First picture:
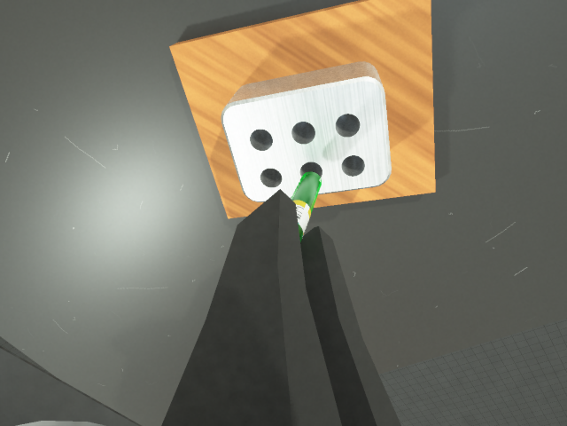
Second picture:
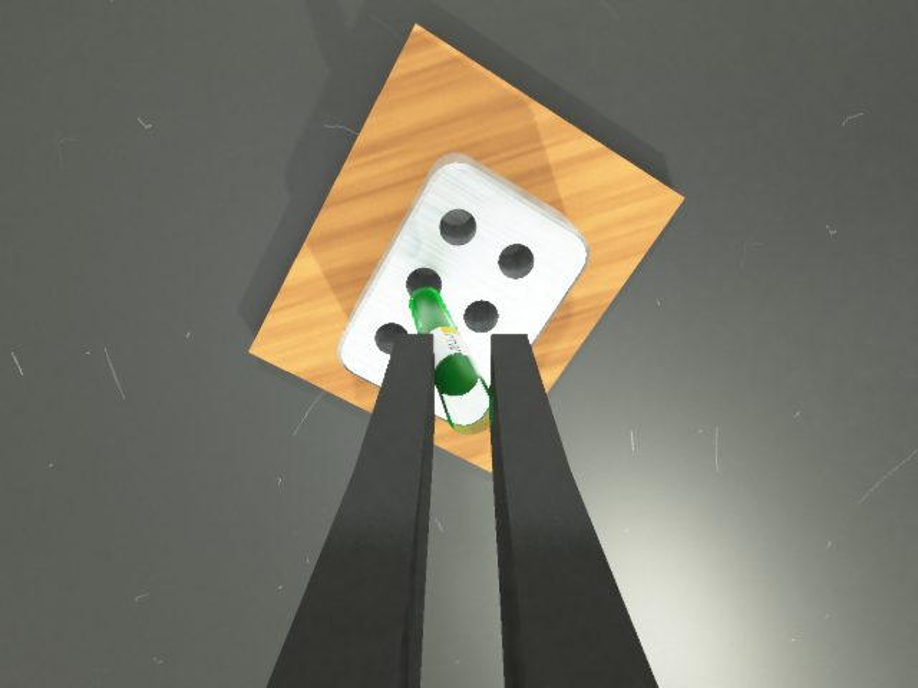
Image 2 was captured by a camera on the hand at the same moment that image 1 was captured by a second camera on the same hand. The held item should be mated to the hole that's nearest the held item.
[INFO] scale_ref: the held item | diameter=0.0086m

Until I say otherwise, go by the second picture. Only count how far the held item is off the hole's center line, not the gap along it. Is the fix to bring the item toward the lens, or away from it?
Toward the lens, 1.3 mm.
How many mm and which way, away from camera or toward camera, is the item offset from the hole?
1.3 mm away from the camera.
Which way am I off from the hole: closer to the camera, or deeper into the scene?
Deeper into the scene.
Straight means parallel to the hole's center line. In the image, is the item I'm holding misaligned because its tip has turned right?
No
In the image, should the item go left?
Yes
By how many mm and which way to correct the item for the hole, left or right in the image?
0.7 mm left
